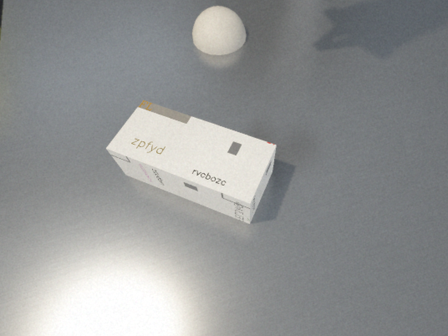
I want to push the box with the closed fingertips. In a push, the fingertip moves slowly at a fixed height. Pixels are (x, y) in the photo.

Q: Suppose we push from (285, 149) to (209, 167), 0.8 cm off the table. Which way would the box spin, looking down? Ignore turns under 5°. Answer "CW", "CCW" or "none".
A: CW
